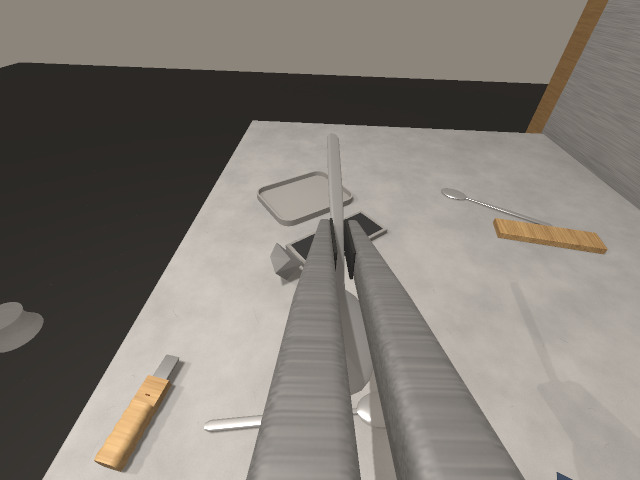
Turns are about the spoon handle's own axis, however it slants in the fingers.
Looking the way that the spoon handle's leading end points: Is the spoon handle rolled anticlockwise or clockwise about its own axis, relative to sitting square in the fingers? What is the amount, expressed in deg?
clockwise, 17°
